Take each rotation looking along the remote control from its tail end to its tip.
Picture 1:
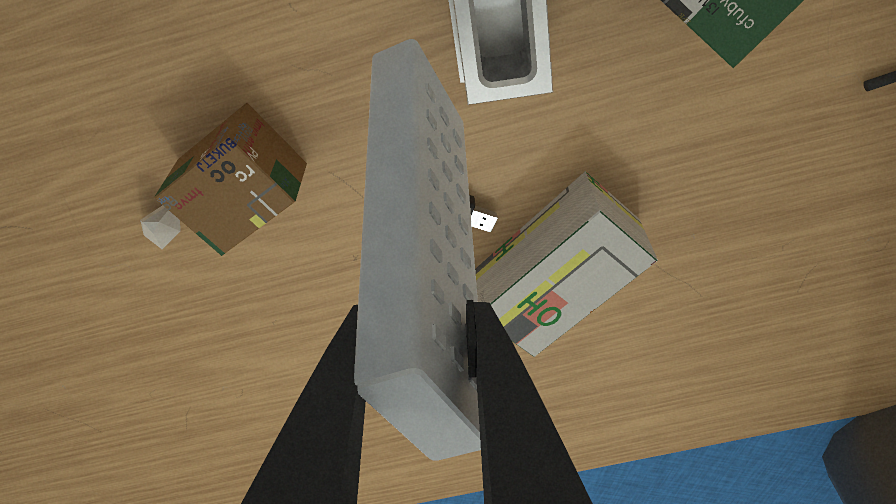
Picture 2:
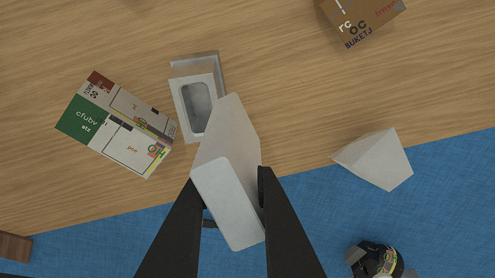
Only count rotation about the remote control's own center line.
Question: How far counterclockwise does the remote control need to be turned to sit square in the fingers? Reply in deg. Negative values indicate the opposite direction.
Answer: -24.7
